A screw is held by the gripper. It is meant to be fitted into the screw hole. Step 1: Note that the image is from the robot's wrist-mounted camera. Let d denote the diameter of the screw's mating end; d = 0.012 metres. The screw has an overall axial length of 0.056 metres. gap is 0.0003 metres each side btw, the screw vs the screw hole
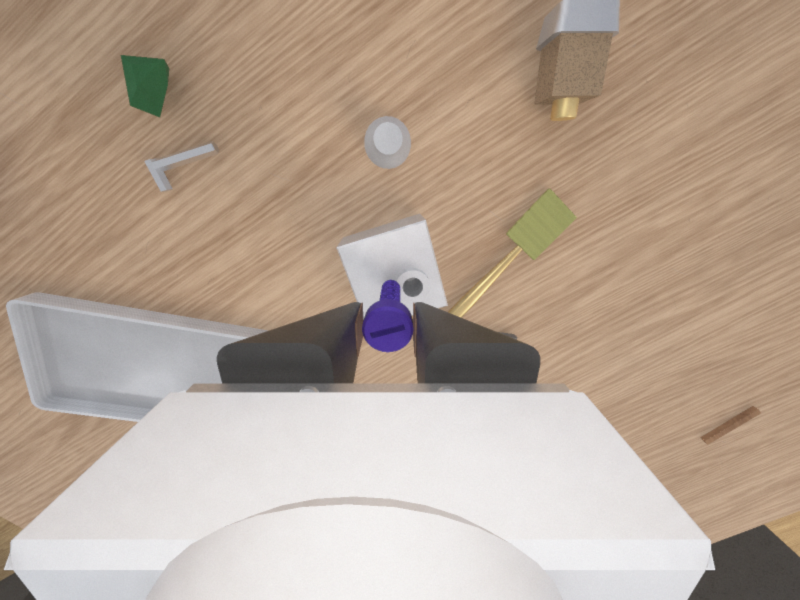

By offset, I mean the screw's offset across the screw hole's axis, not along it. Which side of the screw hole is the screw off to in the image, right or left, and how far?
Left, 13.3 mm
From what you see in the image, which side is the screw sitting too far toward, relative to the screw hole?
The left
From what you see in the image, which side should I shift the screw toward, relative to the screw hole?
The right
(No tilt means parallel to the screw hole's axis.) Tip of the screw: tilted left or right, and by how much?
Right by 3°
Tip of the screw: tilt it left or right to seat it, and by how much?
Left by 3°
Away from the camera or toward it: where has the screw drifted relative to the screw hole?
Toward it
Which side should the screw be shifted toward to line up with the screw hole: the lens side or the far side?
the far side
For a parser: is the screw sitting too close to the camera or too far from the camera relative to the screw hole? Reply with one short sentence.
It is too close to the camera.
